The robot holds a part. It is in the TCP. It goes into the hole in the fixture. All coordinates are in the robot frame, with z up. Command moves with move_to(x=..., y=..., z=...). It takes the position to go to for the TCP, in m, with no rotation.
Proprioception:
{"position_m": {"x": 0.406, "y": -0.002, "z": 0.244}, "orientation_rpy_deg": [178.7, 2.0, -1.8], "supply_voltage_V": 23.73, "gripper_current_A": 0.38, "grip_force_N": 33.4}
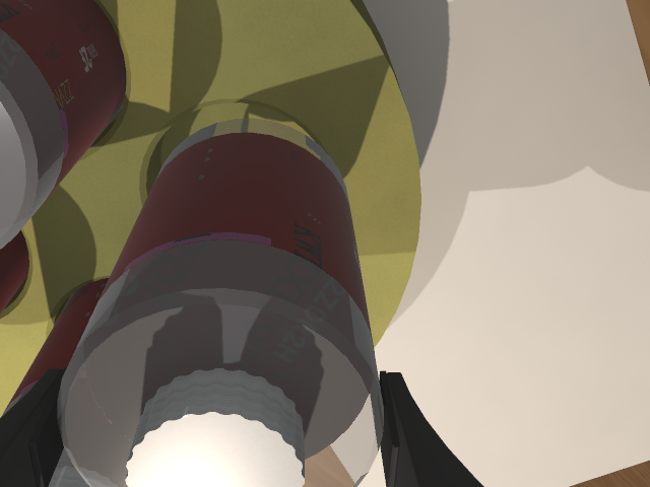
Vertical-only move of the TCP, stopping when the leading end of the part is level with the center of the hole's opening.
move_to(x=0.406, y=-0.002, z=0.222)
